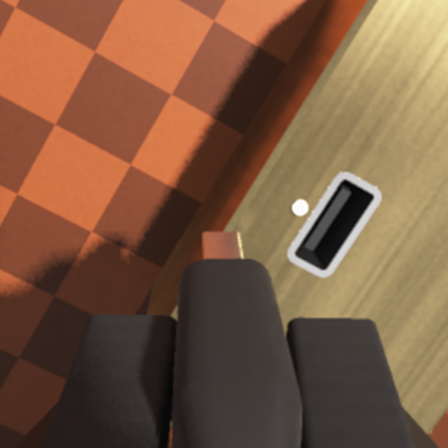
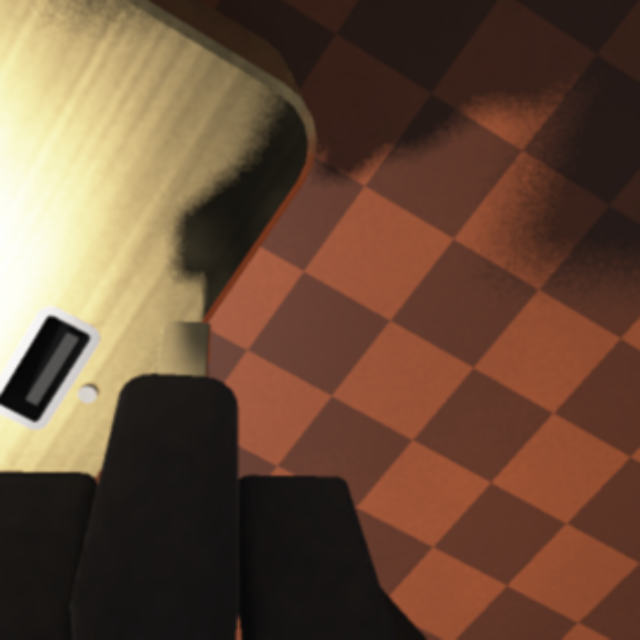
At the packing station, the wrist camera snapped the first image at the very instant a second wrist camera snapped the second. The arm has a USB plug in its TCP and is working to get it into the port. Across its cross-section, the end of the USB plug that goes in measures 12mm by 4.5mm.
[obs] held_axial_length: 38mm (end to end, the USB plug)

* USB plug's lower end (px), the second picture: (185, 375)
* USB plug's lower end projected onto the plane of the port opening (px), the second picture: (187, 341)
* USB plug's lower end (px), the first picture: (220, 276)
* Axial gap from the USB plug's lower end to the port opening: 6 mm
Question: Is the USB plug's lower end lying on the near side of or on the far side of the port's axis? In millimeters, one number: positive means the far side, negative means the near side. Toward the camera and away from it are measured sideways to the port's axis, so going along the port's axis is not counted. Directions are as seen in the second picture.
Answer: -7
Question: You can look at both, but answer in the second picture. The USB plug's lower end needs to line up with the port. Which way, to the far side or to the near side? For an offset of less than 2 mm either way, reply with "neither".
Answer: Far side
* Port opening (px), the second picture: (42, 369)
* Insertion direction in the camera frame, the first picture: [-0.04, -0.23, 0.97]
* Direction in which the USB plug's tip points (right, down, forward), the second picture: [0.06, -0.37, 0.93]
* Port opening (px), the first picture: (334, 225)
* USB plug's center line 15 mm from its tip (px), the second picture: (174, 481)
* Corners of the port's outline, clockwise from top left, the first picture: (343, 177), (375, 195), (325, 271), (292, 254)
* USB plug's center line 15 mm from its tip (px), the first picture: (225, 345)
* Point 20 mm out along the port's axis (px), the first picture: (367, 306)
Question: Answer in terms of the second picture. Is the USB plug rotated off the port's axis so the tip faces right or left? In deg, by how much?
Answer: 2 degrees right
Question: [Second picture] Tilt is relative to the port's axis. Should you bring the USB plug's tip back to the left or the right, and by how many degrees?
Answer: The left, 2°
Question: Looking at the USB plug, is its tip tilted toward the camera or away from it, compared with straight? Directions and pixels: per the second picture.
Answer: toward
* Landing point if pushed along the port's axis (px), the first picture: (219, 252)
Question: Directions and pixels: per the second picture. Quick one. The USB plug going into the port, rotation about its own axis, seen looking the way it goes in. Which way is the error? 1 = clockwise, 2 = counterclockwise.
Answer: 2
